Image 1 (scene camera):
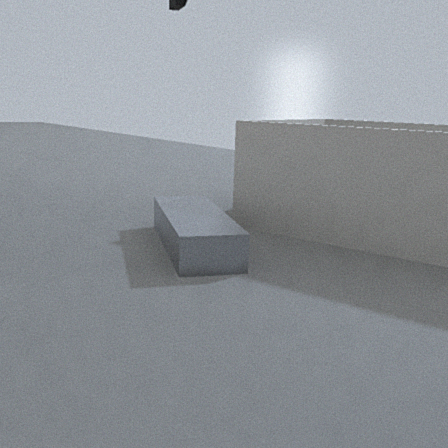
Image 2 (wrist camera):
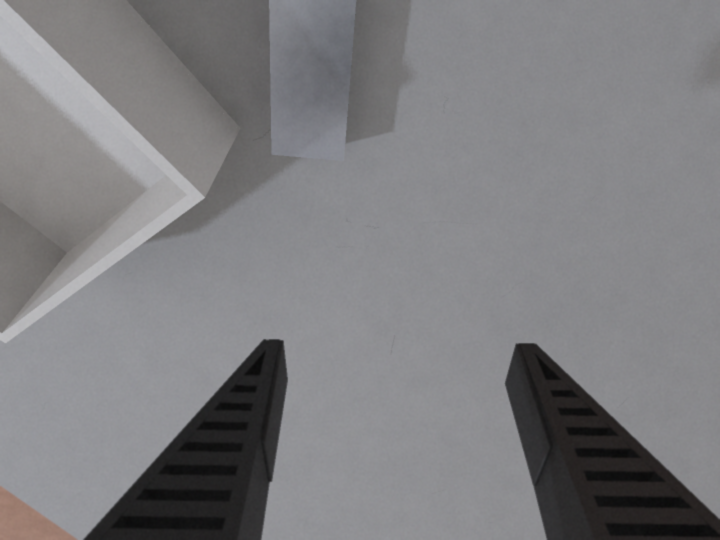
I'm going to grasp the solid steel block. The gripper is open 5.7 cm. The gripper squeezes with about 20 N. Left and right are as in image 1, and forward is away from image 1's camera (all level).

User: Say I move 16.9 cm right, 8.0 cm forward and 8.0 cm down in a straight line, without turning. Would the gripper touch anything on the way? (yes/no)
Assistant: yes
